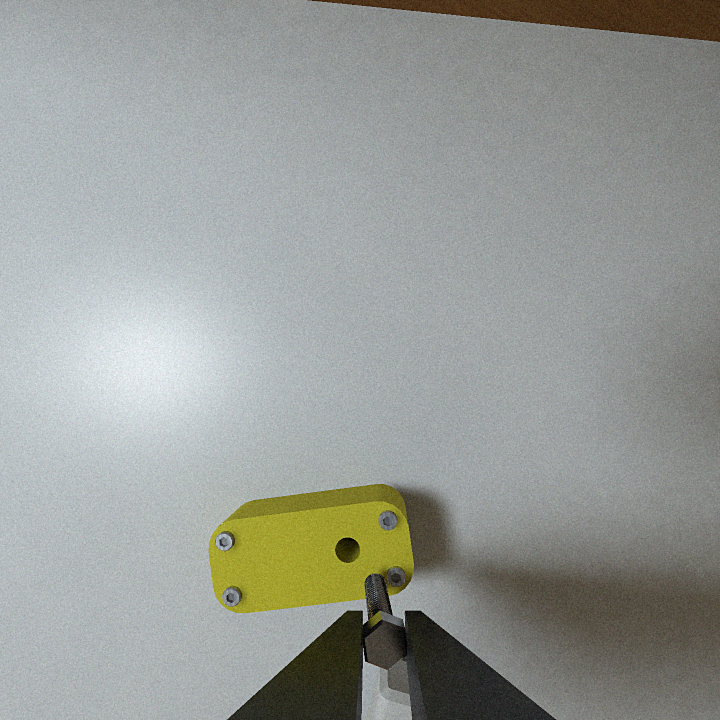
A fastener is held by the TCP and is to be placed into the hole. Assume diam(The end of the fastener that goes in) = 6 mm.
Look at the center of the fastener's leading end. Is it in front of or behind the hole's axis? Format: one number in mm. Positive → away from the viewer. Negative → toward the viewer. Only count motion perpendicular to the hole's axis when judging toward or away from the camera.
6
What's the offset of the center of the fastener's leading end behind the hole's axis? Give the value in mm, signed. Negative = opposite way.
6
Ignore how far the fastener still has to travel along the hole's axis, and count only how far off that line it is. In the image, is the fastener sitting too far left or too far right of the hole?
Right
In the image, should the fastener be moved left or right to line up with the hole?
Left
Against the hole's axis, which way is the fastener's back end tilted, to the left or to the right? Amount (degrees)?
6° right
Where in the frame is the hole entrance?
(347, 550)
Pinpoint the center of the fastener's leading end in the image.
(374, 583)
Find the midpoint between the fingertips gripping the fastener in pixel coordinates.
(383, 628)
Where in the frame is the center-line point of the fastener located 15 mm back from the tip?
(379, 613)
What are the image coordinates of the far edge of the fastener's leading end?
(373, 594)
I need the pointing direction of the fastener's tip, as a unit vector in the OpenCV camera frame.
[-0.05, 0.03, 1.00]
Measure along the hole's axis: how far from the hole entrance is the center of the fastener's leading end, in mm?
5 mm
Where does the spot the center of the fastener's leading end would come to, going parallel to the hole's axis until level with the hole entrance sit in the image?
(375, 576)
